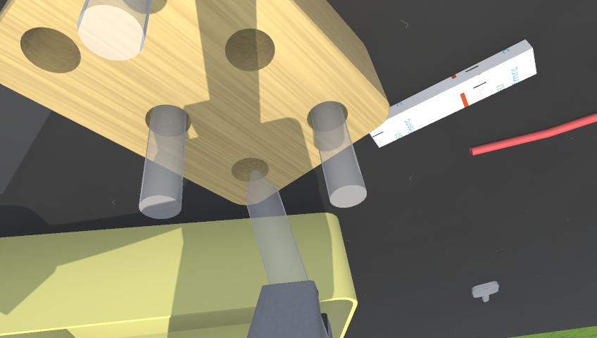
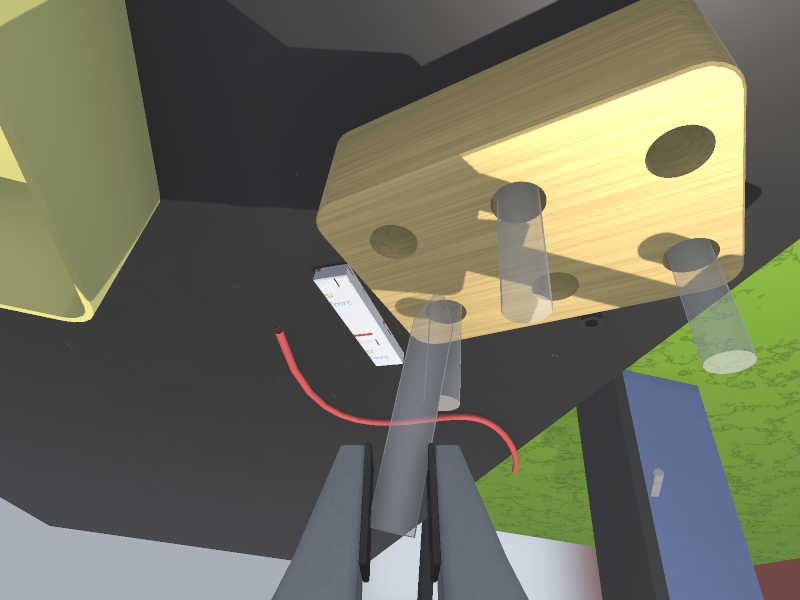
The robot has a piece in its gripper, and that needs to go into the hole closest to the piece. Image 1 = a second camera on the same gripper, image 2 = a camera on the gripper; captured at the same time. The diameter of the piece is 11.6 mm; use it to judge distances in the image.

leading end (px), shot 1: (254, 172)
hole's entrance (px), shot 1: (250, 170)
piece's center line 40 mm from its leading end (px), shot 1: (287, 278)
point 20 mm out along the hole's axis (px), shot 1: (253, 211)
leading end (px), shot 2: (439, 294)
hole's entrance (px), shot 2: (393, 242)
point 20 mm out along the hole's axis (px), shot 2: (386, 293)
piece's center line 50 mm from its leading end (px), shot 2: (404, 464)
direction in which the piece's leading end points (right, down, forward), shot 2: [0.21, -0.86, 0.46]
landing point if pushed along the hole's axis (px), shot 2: (441, 257)
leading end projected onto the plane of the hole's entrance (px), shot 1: (251, 142)
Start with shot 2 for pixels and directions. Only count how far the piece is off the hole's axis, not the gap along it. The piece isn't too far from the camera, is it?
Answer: Yes, it is.
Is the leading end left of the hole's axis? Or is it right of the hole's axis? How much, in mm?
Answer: right, 15 mm
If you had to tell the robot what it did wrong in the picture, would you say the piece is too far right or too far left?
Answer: I'd say it's too far right.
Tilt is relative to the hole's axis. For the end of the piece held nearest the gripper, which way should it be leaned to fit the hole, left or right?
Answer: right
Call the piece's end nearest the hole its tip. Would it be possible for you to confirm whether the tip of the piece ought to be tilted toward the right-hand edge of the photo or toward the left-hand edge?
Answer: It ought to be tilted toward the left-hand edge.
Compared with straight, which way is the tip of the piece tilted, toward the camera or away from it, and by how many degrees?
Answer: Toward the camera, 9°
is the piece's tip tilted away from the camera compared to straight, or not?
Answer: no
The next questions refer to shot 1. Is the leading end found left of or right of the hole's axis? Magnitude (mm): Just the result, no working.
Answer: right, 2 mm
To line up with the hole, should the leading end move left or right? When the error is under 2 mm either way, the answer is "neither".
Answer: neither
